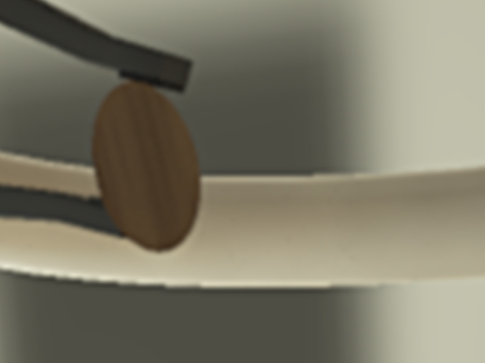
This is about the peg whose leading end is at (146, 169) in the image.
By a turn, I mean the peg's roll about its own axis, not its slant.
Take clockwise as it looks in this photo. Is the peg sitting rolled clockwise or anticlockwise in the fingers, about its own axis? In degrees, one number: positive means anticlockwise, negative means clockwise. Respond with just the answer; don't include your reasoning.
29.7
